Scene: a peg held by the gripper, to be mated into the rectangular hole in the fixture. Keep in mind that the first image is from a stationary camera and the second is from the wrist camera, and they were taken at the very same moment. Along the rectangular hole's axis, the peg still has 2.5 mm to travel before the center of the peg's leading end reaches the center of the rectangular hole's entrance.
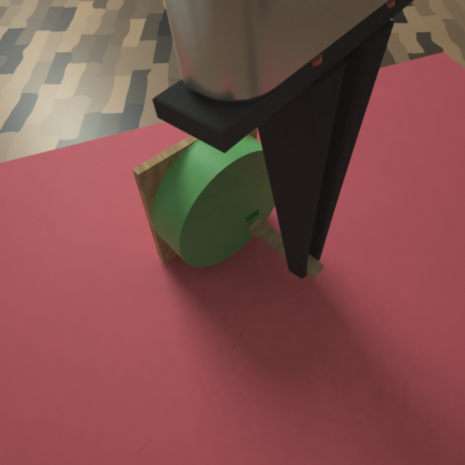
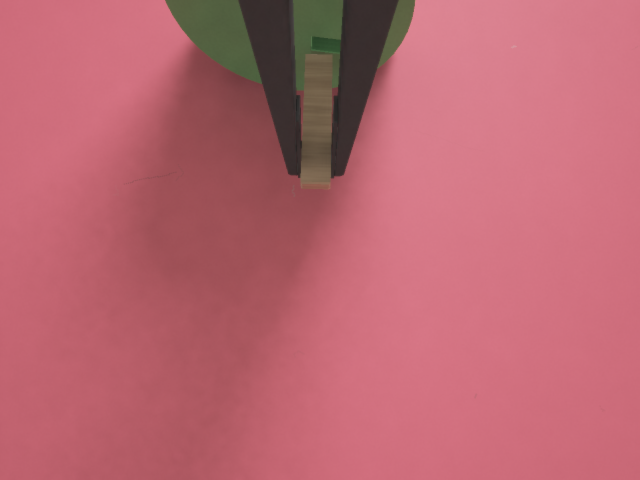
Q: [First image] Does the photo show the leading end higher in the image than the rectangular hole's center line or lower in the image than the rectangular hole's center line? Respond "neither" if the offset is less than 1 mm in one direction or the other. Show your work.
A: Leading end at [253, 224], rectangular hole at [252, 216]
Gap along the axis ≈ 2.5 mm
Pushed straight in, it lands at [249, 221]
Its miss has a component of 5.6 px toward the bottom of the picture
Scale that way ≈ 1.96 px/mm
Offset = 5.6 / 1.96 = 2.9 mm
Answer: Lower
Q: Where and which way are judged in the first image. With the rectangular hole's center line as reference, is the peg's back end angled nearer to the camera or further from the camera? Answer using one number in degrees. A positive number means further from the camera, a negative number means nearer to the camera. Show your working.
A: If it were straight, the peg would be seen about 64° from end-on
It's seen about 70° from end-on
Its back end leans 70 - 64 = 6° further from the camera, so its leading end points nearer to the camera
Answer: 6
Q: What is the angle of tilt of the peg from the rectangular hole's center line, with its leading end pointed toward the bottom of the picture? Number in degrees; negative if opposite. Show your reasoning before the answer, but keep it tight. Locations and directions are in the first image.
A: Leading end at [253, 224]
30 mm back along its center line: [300, 258]
If it were straight, that would be at [296, 260]
The difference has a component of 3.6 px toward the top of the picture
At about 2.08 px/mm, that's 3.6 / 2.08 = 1.7 mm
Its back end leans asin(1.7 / 30) = 3° that way, so its leading end points toward the bottom of the picture
Answer: 3
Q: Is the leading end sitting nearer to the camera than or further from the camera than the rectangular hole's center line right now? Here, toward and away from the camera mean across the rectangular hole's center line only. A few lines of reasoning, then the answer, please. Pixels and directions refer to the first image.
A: The first image: leading end at [253, 224], rectangular hole at [252, 216]
The second image: leading end at [319, 57], rectangular hole at [327, 45]
Let g be the gap along the axis, d the offset away from the first image's camera, and s the offset downward in the first image
s ≈ 2.9 mm
In the first image it looks 2.8 mm out along the axis: 0.89 g + 0.45 d = 2.8
In the second image it looks -1.8 mm across the axis (right is positive): 0.53 d - 0.85 s = -1.8
Solving: g = 2.5 mm, d = 1.3 mm
Answer: Further
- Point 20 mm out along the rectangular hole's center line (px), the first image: [280, 239]
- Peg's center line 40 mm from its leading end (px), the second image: [315, 182]
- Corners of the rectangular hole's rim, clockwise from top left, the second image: [311, 37], [343, 40], [341, 53], [311, 49]
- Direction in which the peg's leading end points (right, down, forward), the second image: [0.02, -0.94, 0.35]
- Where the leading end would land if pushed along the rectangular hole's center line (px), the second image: [320, 51]
